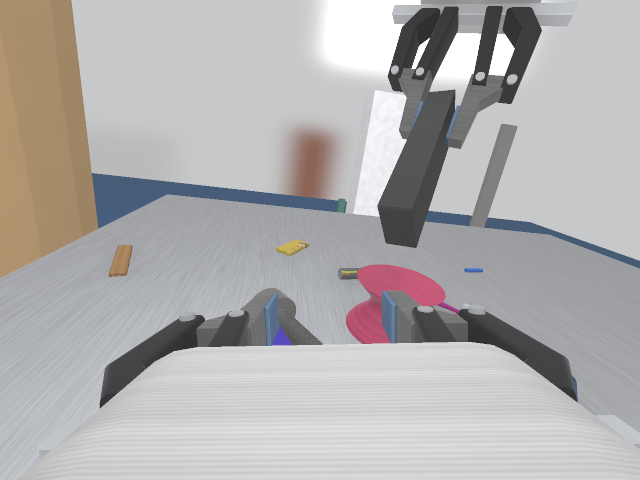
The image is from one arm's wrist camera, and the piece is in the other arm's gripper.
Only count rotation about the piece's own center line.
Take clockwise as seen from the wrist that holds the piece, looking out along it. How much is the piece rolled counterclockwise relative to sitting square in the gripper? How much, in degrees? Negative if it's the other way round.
-9.9

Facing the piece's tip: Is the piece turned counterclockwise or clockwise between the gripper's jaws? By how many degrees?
counterclockwise, 9.9 deg
